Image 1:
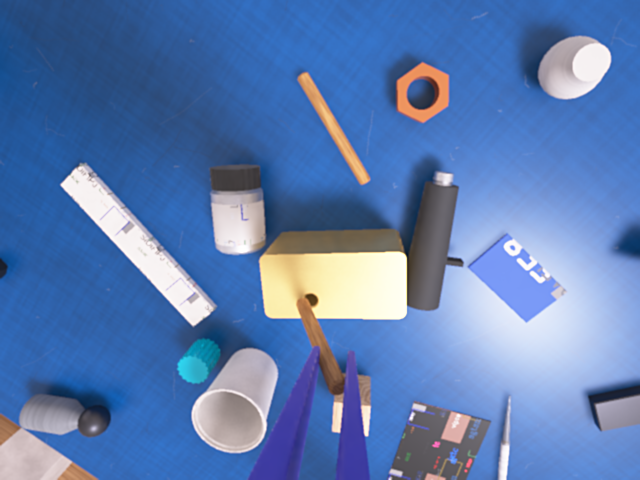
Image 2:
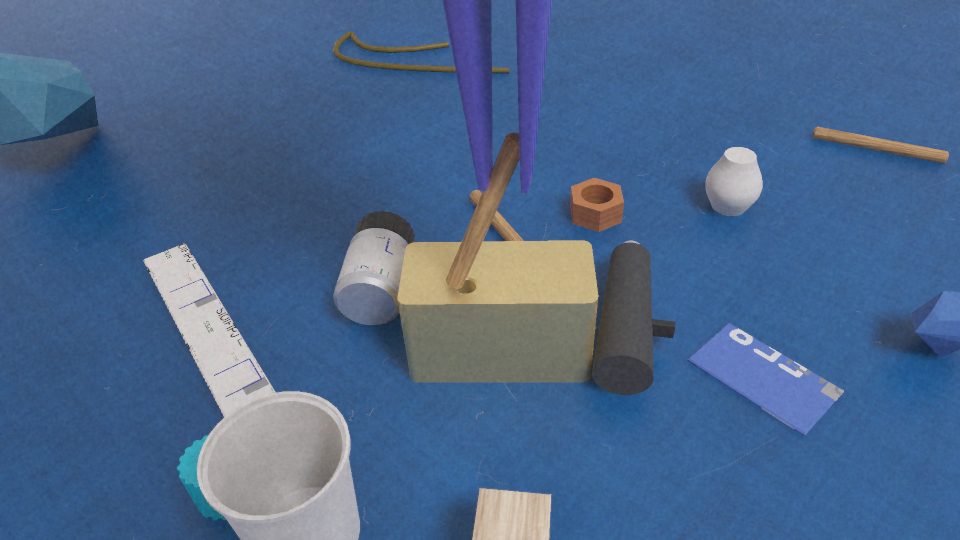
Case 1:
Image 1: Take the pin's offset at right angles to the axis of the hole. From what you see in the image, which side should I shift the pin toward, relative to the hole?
The right

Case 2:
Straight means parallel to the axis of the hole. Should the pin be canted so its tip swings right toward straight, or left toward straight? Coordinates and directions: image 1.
Right

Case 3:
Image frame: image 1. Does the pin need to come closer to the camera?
Yes.

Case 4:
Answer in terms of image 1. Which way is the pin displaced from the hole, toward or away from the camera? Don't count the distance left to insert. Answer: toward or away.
away

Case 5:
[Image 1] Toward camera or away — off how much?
2.3 mm away from the camera.
